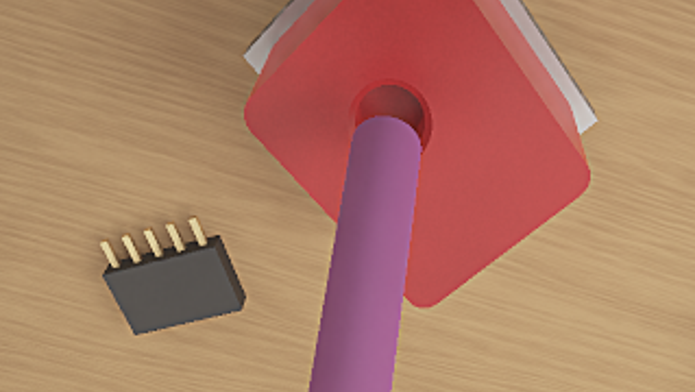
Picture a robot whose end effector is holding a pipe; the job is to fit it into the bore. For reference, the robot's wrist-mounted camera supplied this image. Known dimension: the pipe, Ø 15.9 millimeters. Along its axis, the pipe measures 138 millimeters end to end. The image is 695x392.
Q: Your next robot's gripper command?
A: Swing the pipe's back end 20° toward the camera, pivoting on its tip. Shift the pipe 1.2 mm away from the camera. Then guide it straight in.
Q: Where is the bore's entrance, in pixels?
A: (389, 125)
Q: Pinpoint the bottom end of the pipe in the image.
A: (386, 147)
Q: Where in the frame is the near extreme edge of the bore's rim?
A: (394, 87)
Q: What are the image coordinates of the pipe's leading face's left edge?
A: (351, 141)
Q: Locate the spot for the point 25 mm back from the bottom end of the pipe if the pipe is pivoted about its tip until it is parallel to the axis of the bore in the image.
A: (380, 193)
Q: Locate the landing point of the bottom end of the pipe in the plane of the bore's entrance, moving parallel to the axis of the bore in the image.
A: (389, 120)
